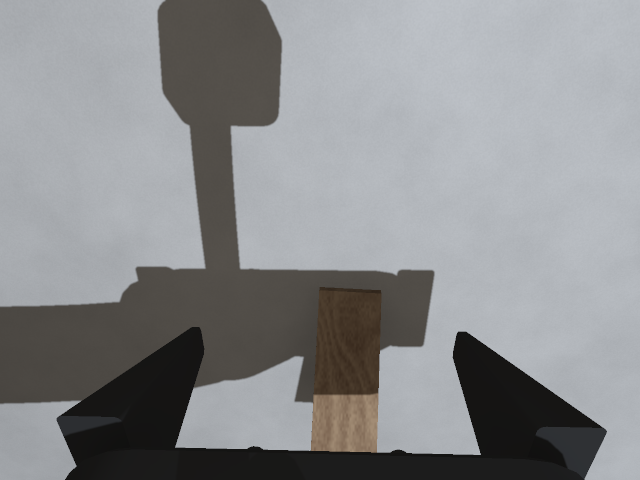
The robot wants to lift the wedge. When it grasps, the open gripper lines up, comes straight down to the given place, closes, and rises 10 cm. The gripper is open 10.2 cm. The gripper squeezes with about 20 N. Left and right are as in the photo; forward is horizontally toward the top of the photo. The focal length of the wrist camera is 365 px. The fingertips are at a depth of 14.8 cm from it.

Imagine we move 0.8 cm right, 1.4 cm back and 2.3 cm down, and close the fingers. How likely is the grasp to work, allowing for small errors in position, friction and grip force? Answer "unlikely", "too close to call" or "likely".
too close to call
